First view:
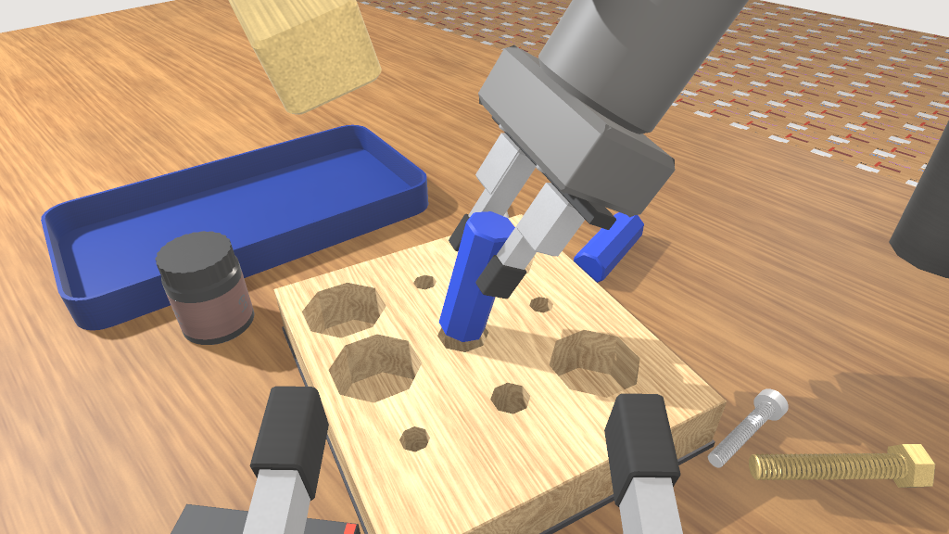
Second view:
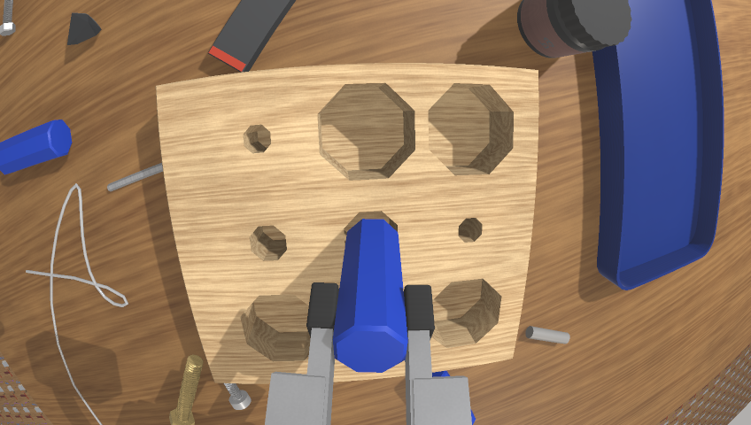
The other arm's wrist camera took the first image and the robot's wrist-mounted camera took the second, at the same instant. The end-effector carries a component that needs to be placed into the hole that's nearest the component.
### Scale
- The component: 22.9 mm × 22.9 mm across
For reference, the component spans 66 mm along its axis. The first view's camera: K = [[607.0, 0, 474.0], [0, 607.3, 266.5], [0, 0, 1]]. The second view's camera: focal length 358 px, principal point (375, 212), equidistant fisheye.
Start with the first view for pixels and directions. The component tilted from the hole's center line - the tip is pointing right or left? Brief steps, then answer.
Tip at (461, 326)
50 mm back along its center line: (484, 252)
If it were straight, that would be at (459, 250)
The difference has a component of 25.0 px right
At about 2.1 px/mm, that's 25.0 / 2.1 = 11.9 mm
Its rear end leans asin(11.9 / 50) = 14° that way, so its tip points left
So: left
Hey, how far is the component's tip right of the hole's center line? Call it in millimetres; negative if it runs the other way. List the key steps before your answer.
Tip at (461, 326), hole at (463, 333)
Gap along the axis ≈ 5.3 mm
Pushed straight in, it lands at (461, 334)
Its miss has a component of 1.4 px left
Scale that way ≈ 1.88 px/mm
Offset = 1.4 / 1.88 = 0.7 mm
So: -0.7
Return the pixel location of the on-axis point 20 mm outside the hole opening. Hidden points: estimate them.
(462, 305)
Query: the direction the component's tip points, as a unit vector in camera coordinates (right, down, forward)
[-0.23, 0.77, 0.60]
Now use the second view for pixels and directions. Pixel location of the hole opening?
(371, 237)
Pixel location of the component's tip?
(372, 239)
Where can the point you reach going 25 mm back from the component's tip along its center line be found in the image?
(371, 273)
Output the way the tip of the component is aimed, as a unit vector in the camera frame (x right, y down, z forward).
[0.00, -0.47, 0.88]
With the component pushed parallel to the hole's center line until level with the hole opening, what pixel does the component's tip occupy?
(371, 235)
